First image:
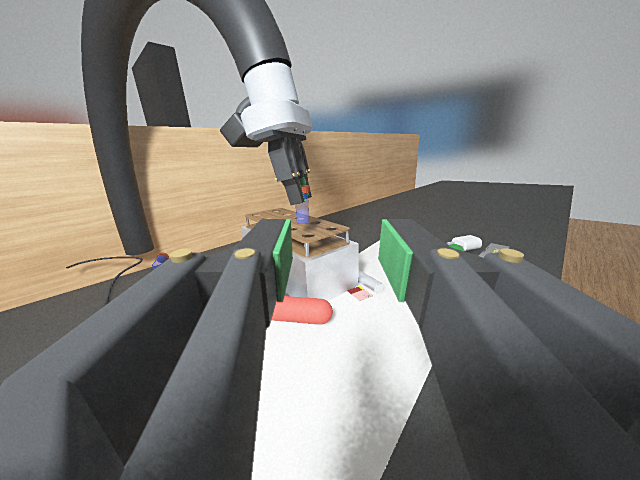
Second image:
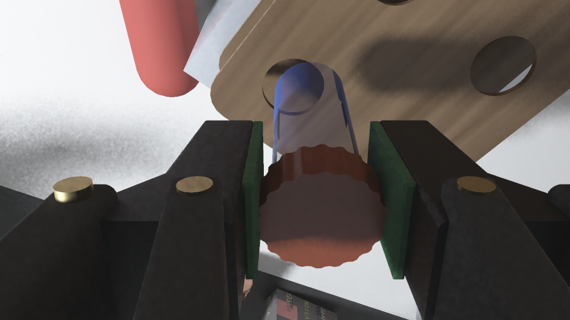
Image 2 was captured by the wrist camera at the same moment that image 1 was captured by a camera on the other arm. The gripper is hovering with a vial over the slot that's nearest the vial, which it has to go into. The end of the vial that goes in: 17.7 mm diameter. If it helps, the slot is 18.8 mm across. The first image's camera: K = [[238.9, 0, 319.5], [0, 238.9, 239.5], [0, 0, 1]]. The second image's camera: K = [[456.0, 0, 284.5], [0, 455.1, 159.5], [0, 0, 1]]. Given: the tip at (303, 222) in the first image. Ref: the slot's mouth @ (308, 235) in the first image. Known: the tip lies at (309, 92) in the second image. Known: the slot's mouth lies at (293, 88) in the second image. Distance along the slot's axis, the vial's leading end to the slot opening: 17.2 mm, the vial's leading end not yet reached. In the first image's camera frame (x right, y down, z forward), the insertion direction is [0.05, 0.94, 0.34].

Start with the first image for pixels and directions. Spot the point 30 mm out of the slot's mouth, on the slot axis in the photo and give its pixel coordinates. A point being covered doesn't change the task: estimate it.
(306, 214)
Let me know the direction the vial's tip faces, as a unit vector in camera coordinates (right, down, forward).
[0.05, 0.94, 0.34]
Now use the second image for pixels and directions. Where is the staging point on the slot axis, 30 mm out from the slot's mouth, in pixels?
(295, 142)
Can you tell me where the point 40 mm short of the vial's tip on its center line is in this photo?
(318, 189)
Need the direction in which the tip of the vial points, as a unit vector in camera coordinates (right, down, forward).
[0.00, -0.57, 0.82]
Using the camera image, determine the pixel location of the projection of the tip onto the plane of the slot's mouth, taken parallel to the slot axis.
(306, 65)
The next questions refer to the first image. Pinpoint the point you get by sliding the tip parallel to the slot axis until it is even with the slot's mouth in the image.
(304, 234)
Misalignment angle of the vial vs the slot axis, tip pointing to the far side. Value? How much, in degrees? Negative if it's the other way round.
0
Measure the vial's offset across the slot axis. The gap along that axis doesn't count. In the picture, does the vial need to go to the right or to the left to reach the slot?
It needs to go to the right.
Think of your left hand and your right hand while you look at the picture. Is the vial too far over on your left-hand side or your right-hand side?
It's too far over on the left-hand side.
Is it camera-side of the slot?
No.
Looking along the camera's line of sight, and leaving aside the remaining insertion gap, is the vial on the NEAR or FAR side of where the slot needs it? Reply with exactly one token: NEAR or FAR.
FAR
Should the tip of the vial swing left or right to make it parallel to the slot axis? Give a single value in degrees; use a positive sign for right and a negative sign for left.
0
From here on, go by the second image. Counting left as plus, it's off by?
-4.2 mm
